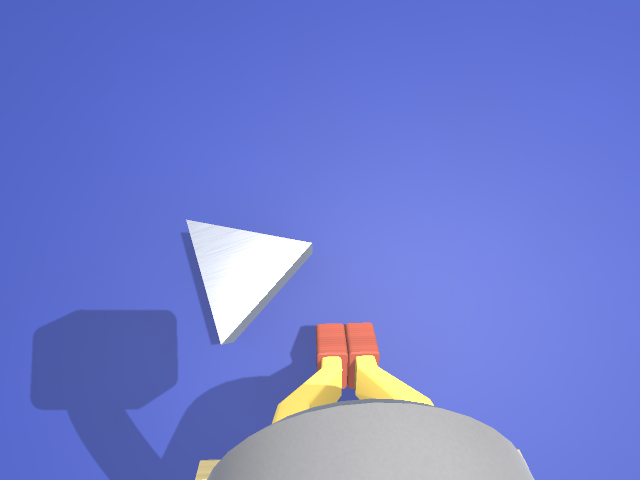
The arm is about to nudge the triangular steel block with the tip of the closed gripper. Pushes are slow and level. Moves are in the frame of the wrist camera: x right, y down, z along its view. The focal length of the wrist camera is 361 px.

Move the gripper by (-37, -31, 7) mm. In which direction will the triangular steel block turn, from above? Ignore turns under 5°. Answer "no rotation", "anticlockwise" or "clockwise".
anticlockwise
